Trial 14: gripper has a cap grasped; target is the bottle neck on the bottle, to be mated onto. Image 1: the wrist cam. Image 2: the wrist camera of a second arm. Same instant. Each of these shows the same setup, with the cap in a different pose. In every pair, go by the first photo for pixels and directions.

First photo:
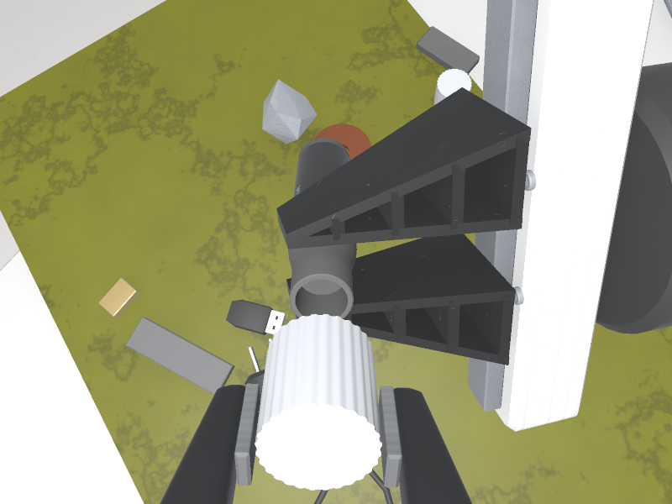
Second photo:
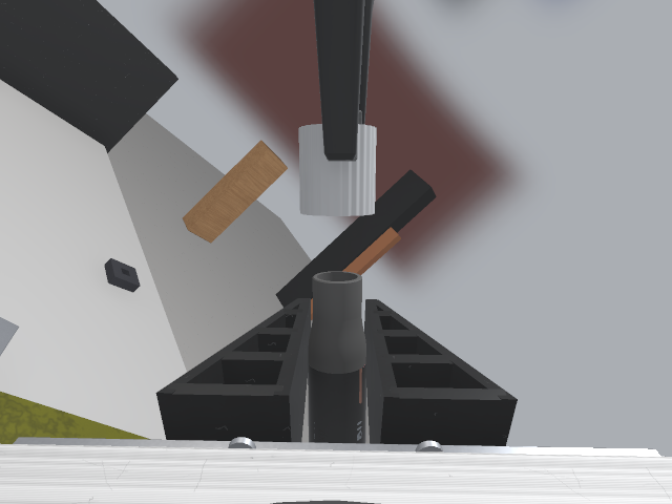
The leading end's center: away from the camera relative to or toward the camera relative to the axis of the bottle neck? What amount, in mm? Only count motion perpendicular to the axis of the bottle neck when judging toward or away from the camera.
0.0 mm

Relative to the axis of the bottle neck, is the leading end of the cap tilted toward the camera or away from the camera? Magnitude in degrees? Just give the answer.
0°

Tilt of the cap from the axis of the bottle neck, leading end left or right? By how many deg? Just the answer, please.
0°

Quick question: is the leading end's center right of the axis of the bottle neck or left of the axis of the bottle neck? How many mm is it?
0.0 mm

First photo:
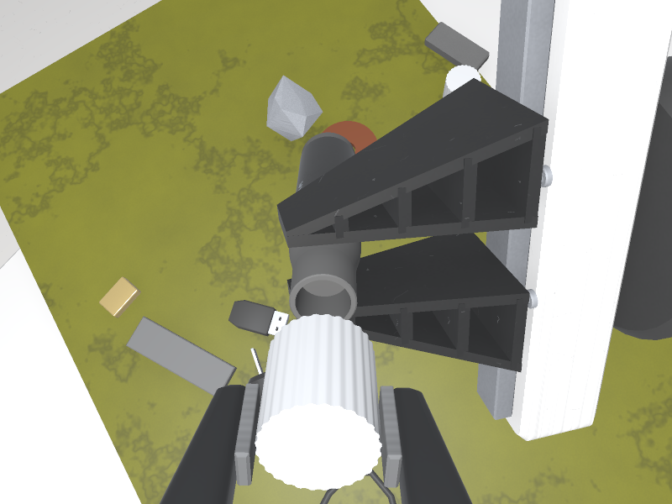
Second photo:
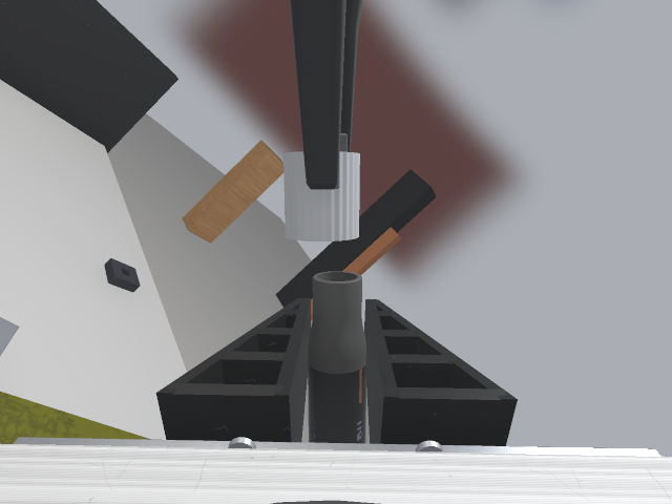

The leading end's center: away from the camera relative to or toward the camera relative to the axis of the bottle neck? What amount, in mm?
away, 4.5 mm

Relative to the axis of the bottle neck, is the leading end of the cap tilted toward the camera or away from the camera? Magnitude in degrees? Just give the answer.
0°

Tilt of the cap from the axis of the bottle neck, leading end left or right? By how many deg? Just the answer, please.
0°

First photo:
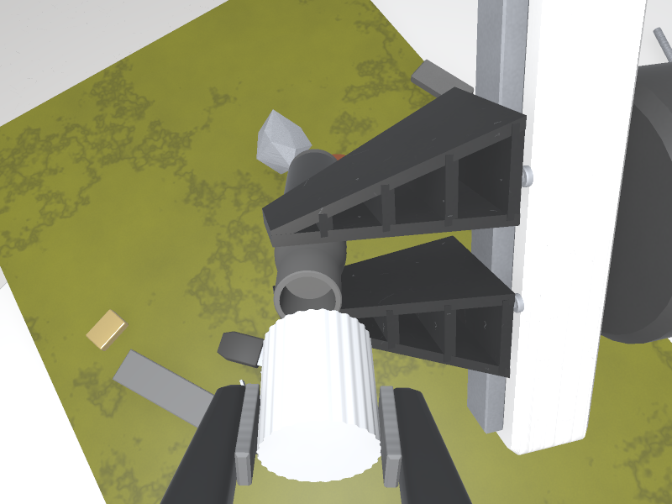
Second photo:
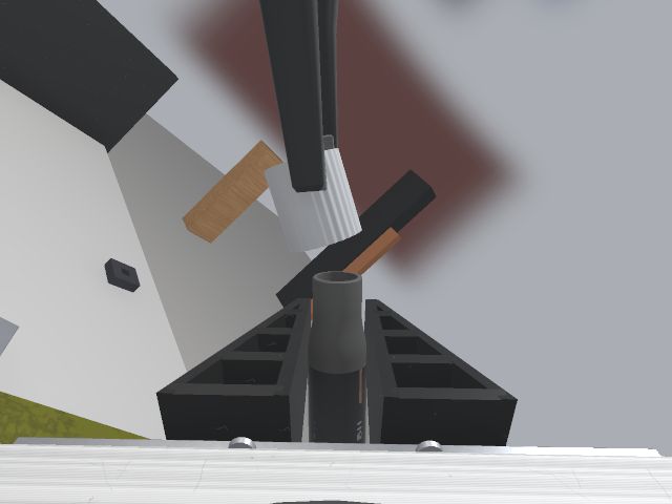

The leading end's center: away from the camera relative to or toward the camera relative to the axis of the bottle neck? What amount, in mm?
away, 3.1 mm

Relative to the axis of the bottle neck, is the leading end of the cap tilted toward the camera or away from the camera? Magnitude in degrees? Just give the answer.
toward, 17°

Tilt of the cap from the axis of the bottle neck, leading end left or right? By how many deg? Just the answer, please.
left, 3°

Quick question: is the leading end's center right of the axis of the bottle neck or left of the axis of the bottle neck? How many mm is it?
right, 2.4 mm
